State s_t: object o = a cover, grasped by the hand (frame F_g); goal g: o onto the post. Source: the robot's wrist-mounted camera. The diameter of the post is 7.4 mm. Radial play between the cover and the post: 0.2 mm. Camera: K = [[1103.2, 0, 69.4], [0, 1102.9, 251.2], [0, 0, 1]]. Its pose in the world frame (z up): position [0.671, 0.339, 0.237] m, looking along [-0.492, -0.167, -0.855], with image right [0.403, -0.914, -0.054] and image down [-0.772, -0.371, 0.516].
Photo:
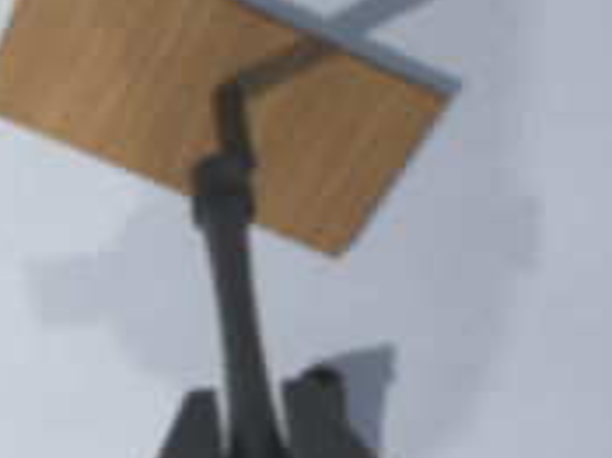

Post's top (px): (239, 168)
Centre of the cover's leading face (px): (218, 179)
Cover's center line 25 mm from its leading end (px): (228, 251)
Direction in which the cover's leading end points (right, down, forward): [0.04, -0.57, 0.82]
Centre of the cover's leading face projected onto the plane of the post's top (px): (218, 177)
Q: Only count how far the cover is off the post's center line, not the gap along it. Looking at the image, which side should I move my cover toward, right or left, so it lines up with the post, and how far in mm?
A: Right, 4.2 mm
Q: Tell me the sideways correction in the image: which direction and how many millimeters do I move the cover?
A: Right, 4.2 mm
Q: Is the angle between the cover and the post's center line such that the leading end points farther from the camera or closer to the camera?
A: Closer
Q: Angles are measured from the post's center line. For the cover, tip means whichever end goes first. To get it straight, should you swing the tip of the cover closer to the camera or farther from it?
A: farther
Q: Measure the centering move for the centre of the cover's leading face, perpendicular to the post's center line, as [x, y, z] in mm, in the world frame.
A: [3.5, -2.7, 0.0]
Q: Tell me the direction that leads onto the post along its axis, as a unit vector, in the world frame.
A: [0.00, 0.00, -1.00]
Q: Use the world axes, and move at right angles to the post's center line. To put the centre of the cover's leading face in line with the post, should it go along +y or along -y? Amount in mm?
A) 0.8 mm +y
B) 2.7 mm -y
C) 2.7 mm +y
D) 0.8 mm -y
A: B
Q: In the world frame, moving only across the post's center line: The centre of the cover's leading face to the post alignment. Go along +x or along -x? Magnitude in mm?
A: 3.5 mm +x
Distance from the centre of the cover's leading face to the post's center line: 4.4 mm
